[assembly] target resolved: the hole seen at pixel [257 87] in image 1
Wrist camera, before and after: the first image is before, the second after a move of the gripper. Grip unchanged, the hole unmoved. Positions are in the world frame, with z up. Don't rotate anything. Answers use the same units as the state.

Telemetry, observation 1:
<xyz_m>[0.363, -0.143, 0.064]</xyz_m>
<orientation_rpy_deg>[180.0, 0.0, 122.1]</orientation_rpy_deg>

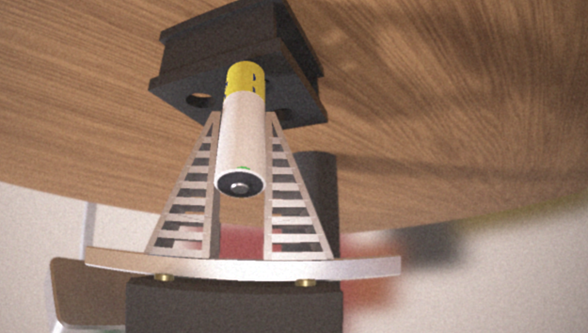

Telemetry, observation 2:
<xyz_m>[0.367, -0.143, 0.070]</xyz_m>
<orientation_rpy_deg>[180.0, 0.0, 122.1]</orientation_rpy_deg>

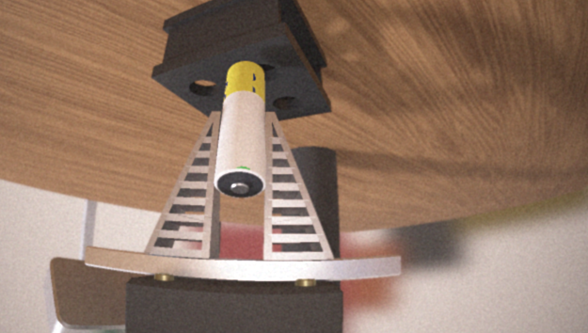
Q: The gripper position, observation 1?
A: [0.363, -0.143, 0.064]

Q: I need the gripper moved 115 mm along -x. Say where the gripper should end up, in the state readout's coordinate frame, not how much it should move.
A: [0.252, -0.143, 0.070]
